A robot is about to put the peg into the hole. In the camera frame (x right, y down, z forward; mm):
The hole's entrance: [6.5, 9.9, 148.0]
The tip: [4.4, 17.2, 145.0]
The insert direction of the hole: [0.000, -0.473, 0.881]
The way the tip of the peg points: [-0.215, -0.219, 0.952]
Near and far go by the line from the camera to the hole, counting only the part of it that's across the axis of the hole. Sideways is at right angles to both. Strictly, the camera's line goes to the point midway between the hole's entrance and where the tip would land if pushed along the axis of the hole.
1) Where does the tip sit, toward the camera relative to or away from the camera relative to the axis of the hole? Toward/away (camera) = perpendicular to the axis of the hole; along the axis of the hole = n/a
Away

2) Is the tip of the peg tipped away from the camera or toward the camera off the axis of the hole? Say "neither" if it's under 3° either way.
Away

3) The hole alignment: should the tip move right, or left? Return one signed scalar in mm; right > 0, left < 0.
2.4

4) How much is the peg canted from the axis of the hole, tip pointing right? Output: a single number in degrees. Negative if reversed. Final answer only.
-13
